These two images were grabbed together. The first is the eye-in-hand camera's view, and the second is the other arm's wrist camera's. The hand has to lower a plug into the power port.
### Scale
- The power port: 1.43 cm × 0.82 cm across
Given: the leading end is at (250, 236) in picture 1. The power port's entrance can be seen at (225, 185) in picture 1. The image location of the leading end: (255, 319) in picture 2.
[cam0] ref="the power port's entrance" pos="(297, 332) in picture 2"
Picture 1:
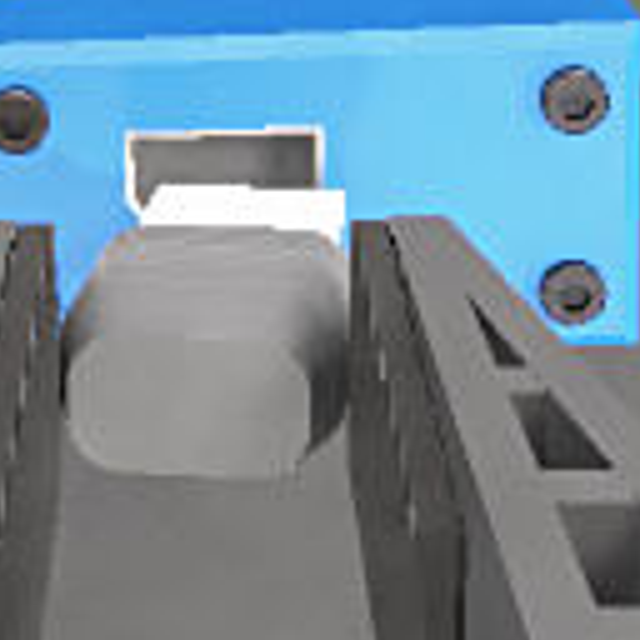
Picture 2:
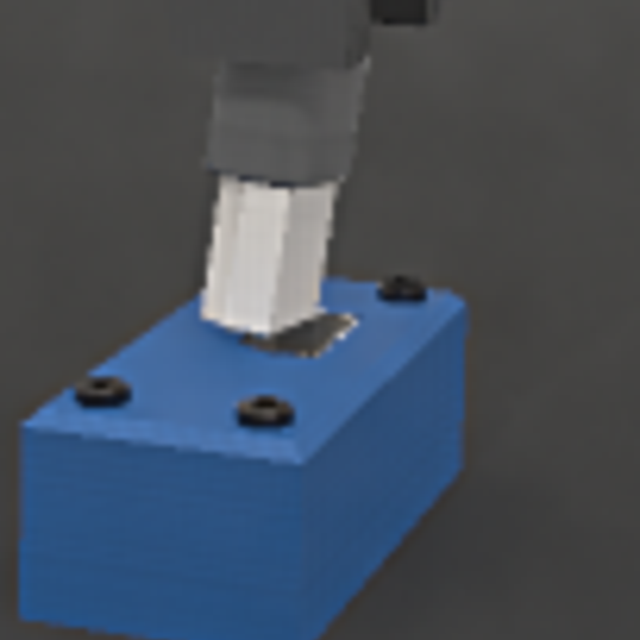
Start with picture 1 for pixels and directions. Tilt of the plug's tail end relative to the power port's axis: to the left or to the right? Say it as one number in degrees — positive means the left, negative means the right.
8
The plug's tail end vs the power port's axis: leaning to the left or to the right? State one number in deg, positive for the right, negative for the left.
-8
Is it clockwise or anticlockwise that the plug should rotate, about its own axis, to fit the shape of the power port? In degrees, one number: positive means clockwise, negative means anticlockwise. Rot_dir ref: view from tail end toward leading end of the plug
-1
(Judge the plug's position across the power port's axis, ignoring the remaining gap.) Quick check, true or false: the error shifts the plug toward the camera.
False
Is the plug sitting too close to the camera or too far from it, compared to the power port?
Too far
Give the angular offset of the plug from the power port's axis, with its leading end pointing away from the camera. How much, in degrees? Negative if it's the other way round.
5
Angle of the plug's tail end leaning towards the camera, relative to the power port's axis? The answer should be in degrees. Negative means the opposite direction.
5
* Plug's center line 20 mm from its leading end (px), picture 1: (218, 324)
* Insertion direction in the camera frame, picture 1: [0.00, -0.25, 0.97]
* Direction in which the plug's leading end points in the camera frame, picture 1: [0.14, -0.17, 0.97]
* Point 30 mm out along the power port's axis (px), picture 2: (304, 35)
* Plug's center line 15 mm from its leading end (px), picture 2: (278, 170)
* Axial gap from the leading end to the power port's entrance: 1.4 mm
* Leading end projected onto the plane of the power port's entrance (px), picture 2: (255, 333)
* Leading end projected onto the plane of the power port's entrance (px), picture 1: (250, 230)
